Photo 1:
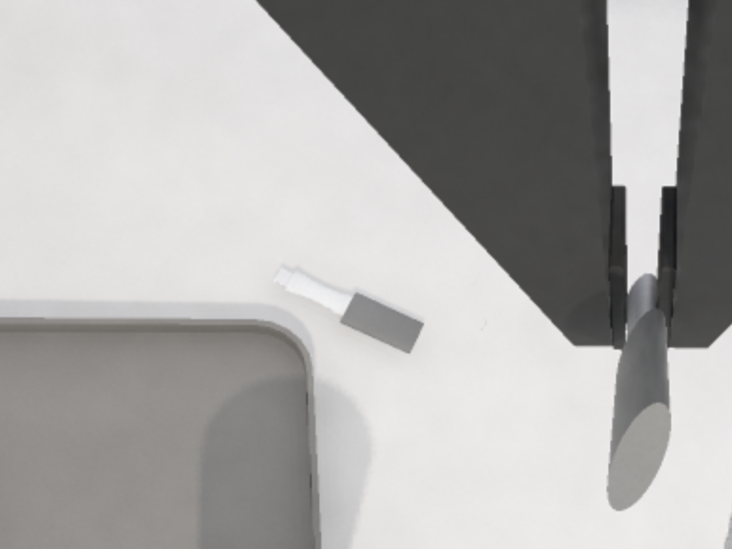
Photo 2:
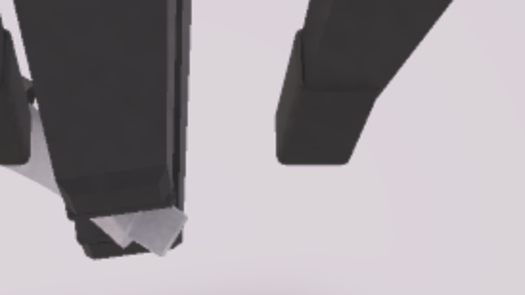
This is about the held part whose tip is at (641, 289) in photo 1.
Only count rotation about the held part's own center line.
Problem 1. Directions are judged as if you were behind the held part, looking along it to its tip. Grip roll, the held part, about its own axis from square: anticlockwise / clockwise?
Clockwise

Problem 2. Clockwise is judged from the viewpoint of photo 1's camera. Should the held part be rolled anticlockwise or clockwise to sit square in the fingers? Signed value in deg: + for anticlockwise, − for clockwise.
19

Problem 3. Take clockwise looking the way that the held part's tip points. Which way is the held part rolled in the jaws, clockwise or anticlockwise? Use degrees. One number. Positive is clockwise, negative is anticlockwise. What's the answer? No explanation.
19

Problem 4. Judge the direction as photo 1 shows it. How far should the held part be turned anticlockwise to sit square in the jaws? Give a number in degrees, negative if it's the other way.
19
